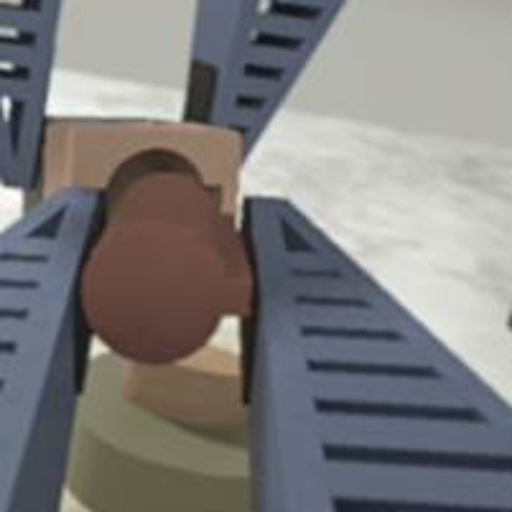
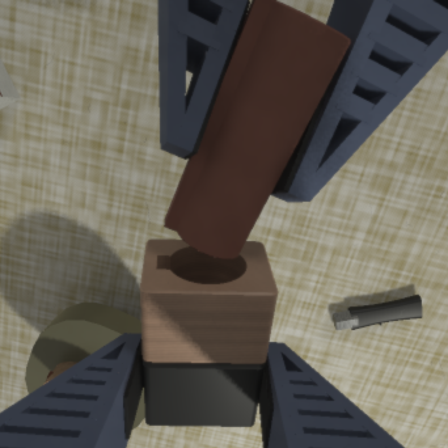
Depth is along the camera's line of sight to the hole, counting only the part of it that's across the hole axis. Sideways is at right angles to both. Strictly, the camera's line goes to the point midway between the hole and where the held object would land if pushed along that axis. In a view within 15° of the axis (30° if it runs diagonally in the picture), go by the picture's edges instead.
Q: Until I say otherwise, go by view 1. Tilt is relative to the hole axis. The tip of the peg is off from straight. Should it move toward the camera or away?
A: toward
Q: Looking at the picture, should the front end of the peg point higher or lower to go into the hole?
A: lower
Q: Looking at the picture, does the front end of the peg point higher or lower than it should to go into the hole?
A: higher
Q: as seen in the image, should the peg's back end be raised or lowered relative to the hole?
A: it should be raised.
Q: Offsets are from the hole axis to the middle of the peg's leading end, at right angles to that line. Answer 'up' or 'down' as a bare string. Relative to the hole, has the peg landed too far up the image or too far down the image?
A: down
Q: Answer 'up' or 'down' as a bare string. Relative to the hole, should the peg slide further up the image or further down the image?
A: up
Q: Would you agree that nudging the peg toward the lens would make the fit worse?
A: No
